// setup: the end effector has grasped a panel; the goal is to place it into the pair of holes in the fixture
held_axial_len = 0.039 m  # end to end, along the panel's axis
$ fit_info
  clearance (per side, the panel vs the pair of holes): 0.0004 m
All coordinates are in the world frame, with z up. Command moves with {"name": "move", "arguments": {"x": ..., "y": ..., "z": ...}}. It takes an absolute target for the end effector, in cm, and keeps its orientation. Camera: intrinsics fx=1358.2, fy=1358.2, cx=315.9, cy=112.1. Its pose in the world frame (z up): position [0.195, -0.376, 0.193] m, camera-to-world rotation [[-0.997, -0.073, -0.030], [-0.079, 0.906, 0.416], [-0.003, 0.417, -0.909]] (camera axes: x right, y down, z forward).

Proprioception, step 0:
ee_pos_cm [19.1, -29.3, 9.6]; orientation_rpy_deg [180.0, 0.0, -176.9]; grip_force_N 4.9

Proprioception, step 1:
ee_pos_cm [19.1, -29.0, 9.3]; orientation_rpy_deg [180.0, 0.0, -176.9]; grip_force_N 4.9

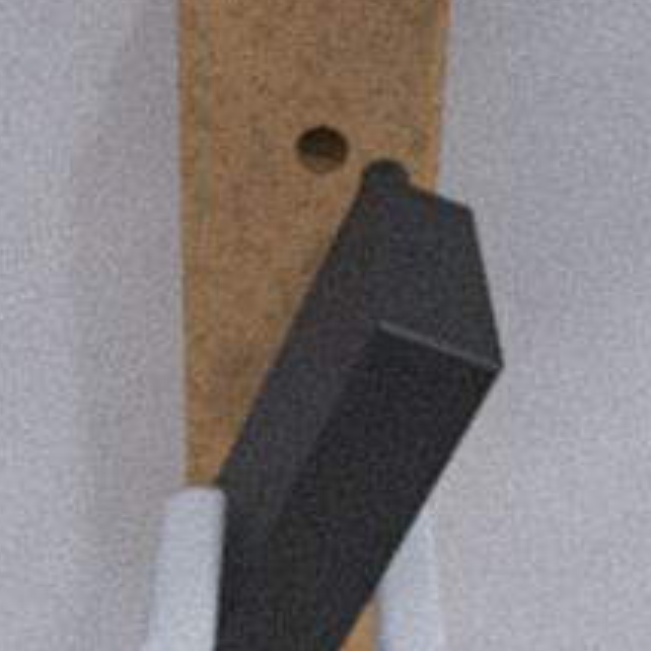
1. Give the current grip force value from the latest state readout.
4.9 N
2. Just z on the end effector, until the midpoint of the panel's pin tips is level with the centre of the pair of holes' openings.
{"name": "move", "arguments": {"x": 19.1, "y": -29.0, "z": 8.5}}
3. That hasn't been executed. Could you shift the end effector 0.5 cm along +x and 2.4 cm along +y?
{"name": "move", "arguments": {"x": 19.6, "y": -26.6, "z": 9.3}}
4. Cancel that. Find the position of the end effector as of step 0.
[19.1, -29.3, 9.6]
